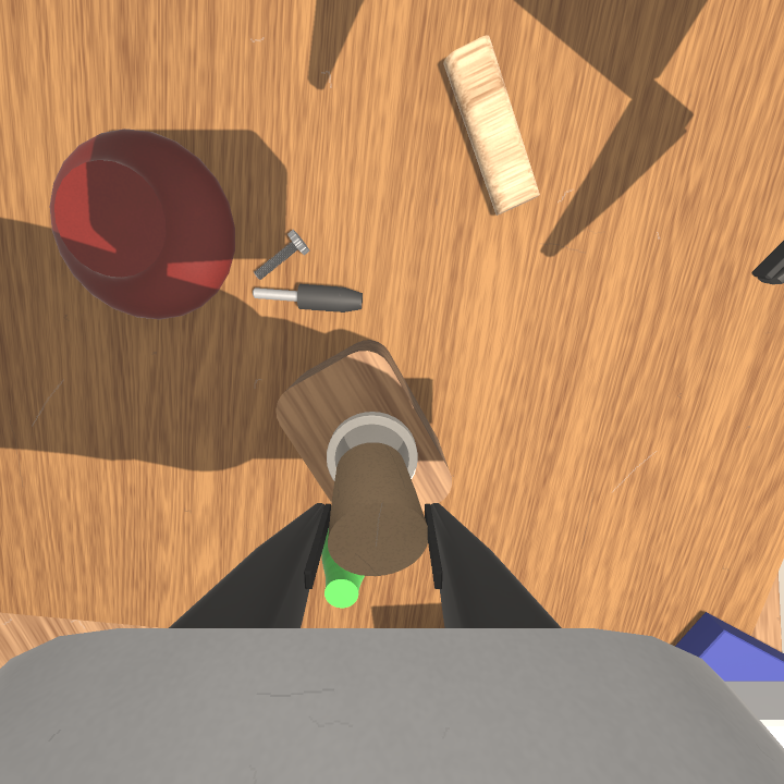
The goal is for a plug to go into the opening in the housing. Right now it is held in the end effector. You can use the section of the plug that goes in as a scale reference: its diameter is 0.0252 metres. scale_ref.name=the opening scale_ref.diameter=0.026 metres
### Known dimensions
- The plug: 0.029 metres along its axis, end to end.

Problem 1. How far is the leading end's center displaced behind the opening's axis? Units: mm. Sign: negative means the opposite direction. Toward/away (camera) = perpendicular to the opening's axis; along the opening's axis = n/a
0

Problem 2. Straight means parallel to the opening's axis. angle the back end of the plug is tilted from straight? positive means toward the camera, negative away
-12.7°
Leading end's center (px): (371, 471)
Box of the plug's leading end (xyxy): [336, 442, 405, 497]
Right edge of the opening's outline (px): (409, 462)
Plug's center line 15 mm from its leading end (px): (374, 503)
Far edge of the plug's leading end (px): (367, 497)
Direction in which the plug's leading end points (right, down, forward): [-0.12, -0.46, 0.88]
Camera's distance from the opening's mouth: 14.2 cm
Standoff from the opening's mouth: 9 mm
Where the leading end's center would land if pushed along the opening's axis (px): (372, 459)
